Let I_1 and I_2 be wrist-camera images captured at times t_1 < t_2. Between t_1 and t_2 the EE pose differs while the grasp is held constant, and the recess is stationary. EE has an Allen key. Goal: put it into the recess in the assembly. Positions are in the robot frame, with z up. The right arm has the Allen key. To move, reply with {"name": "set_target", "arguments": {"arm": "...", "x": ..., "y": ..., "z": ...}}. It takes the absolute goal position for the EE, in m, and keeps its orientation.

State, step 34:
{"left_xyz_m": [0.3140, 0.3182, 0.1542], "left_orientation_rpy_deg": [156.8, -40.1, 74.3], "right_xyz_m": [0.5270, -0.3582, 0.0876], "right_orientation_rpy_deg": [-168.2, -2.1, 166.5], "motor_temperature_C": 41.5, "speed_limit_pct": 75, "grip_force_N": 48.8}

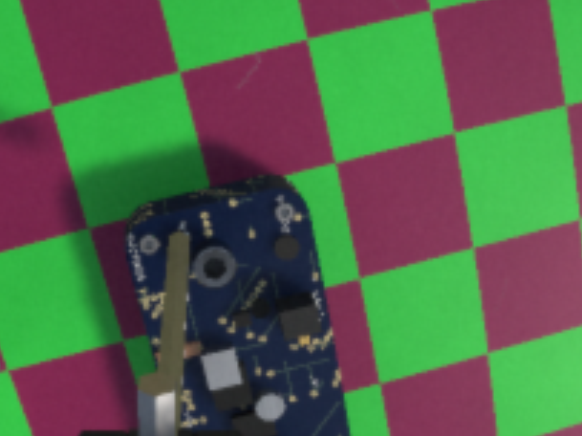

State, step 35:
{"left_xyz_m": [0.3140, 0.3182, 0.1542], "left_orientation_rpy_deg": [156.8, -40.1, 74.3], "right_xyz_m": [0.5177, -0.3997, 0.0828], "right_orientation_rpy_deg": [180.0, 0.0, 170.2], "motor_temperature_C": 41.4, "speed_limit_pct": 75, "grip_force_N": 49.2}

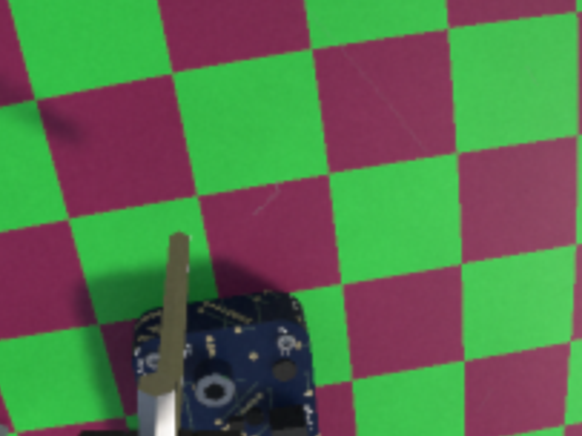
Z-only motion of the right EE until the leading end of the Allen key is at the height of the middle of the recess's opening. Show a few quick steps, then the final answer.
Now at [0.5177, -0.3997, 0.0828]
Move by [0.0000, 0.0000, -0.0002]
x: 0.5177 + 0.0000 = 0.5177
y: -0.3997 + 0.0000 = -0.3997
z: 0.0828 - 0.0002 = 0.0826
So: {"name": "set_target", "arguments": {"arm": "right", "x": 0.5177, "y": -0.3997, "z": 0.0826}}
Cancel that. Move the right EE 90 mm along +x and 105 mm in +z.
{"name": "set_target", "arguments": {"arm": "right", "x": 0.6077, "y": -0.3997, "z": 0.1878}}
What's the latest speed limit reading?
75%
